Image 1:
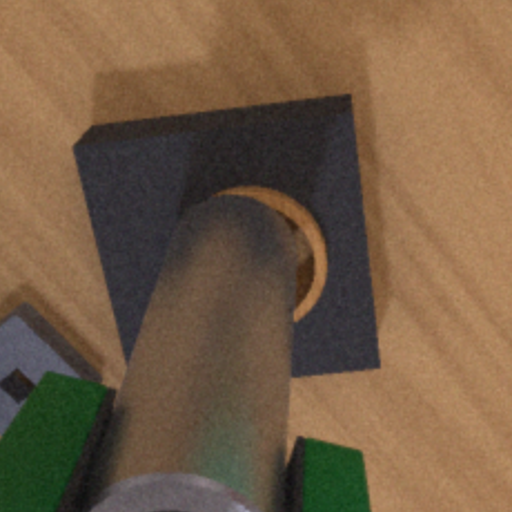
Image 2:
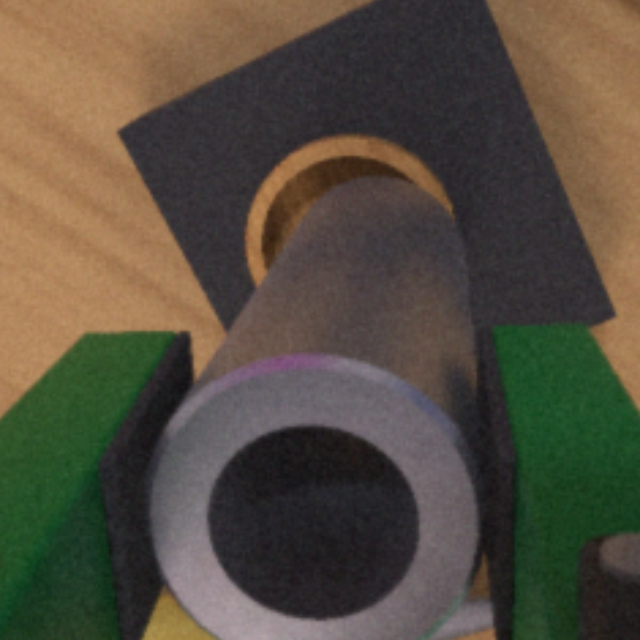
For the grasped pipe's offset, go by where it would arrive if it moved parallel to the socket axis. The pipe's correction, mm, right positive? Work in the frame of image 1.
4.1 mm
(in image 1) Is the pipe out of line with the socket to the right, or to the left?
left
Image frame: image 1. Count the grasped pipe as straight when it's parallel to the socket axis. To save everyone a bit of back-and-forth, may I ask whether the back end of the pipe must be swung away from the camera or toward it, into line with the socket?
Toward
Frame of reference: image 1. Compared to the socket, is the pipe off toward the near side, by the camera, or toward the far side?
Toward the near side, 2.6 mm.
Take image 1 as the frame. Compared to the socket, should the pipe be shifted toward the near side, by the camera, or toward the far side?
Toward the far side, 2.6 mm.
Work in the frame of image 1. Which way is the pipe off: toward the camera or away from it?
Toward the camera, 2.6 mm.
